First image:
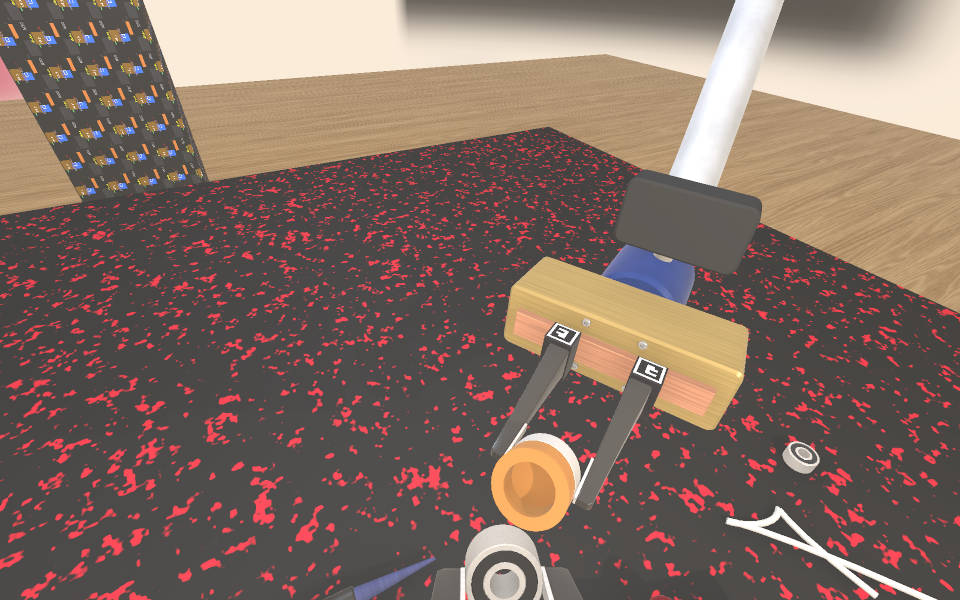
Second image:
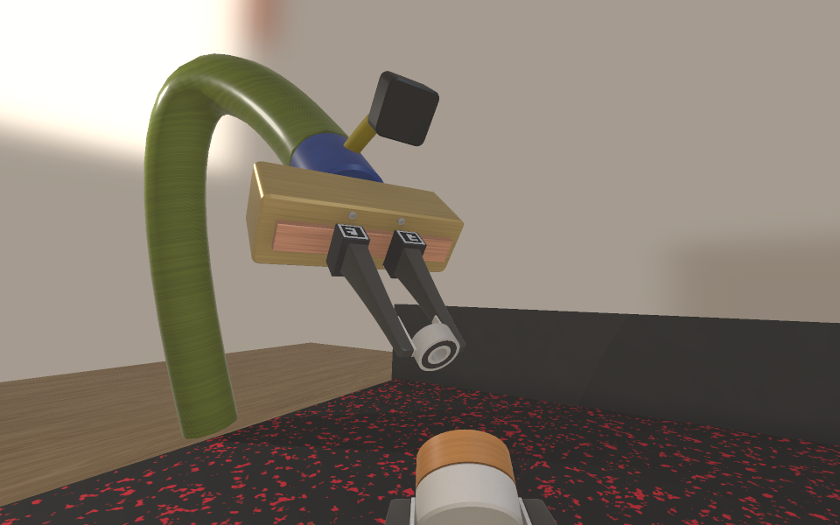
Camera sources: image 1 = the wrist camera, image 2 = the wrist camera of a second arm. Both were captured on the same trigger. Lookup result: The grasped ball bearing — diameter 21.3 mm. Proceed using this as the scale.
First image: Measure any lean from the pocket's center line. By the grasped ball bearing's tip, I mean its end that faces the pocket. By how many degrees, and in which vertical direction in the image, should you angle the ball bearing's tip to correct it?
2° down
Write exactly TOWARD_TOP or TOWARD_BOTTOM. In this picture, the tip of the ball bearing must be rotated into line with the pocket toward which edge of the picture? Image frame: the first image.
TOWARD_BOTTOM
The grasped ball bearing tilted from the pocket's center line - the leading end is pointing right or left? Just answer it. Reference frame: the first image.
Left
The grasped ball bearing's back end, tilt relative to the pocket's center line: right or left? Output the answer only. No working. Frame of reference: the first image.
Right
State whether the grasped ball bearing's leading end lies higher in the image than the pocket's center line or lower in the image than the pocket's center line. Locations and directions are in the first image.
Lower
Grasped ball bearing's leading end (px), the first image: (501, 560)
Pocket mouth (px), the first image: (528, 489)
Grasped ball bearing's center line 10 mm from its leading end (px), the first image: (504, 583)
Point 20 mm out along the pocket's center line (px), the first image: (512, 510)
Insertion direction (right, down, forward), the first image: [0.38, 0.03, 0.92]
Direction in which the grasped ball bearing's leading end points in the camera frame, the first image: [-0.05, 0.00, 1.00]
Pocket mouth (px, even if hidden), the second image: (463, 459)
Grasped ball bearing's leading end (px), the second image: (439, 354)
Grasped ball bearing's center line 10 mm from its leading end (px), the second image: (430, 339)
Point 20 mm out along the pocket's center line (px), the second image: (459, 412)
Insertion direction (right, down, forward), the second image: [0.00, 0.49, -0.87]
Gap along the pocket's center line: 50.3 mm
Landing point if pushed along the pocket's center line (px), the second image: (442, 456)
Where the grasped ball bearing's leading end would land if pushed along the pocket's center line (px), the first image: (546, 494)
